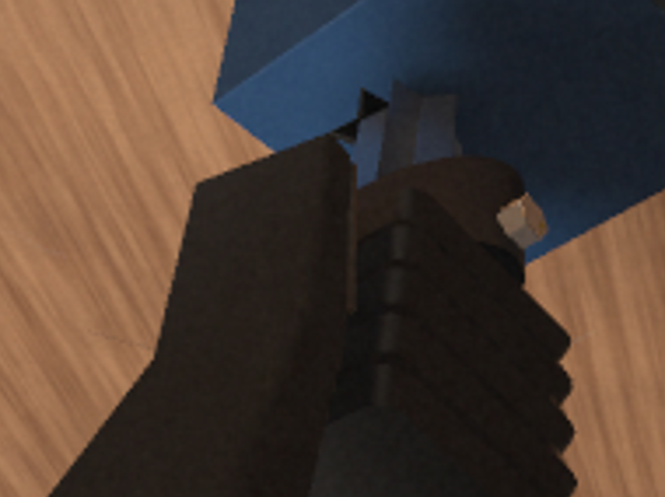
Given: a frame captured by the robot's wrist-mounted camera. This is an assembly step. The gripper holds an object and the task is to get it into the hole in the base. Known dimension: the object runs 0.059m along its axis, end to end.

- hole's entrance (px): (388, 131)
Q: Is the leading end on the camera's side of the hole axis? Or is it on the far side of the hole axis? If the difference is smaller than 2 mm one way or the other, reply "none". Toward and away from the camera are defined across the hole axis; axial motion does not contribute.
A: camera's side
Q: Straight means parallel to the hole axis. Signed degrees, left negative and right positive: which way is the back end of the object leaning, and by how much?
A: -5°
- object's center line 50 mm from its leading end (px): (369, 450)
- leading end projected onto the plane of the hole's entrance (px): (415, 113)
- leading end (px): (415, 119)
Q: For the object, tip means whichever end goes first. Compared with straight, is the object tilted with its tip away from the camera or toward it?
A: It's tilted with its tip away from the camera.
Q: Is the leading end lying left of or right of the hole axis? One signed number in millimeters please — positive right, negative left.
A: 4
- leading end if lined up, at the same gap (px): (387, 137)
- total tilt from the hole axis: 8°
